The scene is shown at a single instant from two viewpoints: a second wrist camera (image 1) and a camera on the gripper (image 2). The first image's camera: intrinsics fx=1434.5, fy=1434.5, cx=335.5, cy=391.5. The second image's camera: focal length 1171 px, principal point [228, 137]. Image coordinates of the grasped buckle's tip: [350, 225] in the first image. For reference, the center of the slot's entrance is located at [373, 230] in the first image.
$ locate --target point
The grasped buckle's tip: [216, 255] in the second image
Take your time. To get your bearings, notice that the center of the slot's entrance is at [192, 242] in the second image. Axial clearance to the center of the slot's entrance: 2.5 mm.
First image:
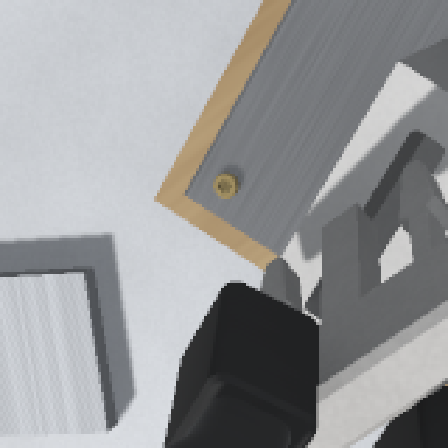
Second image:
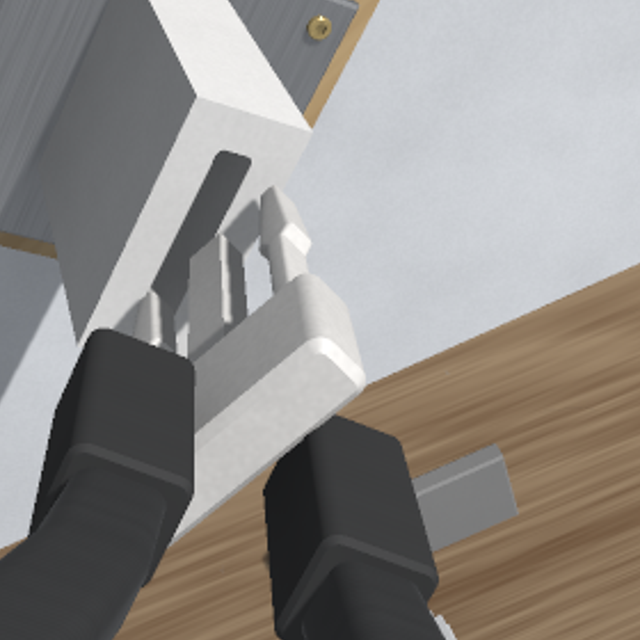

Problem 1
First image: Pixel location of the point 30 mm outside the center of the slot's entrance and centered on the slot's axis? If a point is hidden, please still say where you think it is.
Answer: [321, 284]

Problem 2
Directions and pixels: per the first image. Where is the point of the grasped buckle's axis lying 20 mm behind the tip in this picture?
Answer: [351, 296]

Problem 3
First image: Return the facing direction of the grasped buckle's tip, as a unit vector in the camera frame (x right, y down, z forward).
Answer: [0.00, -0.49, 0.87]

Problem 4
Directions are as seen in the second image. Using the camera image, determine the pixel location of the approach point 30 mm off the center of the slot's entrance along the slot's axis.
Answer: [255, 400]

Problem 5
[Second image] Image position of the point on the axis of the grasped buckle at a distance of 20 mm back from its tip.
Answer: [218, 331]

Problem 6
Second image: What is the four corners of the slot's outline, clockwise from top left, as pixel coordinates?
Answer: [219, 148], [254, 158], [167, 328], [133, 321]

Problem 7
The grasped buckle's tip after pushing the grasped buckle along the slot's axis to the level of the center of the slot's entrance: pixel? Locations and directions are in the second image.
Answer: [211, 244]

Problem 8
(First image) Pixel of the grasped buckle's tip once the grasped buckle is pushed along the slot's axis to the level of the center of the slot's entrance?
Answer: [354, 222]

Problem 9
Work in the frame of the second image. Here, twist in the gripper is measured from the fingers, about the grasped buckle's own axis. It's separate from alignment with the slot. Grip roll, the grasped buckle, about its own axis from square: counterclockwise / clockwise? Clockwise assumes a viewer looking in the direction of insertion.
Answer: Clockwise

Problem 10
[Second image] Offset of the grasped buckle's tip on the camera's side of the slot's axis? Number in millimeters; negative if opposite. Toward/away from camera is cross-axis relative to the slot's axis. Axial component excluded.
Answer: -1

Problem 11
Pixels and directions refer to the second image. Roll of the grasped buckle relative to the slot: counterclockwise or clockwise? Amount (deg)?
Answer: 23° clockwise

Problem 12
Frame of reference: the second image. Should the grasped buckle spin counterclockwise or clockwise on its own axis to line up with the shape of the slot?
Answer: Counterclockwise

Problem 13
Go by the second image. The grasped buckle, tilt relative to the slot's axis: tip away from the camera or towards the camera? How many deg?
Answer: 14° away

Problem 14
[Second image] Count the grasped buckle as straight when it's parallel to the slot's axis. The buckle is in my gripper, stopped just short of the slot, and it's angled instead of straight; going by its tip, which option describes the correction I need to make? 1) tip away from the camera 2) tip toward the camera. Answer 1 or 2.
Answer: 2

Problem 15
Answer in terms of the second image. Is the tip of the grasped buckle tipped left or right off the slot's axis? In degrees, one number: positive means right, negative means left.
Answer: +9

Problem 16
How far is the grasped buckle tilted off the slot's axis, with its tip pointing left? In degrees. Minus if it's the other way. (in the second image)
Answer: -9

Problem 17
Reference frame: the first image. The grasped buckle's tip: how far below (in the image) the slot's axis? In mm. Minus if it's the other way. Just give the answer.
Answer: -1
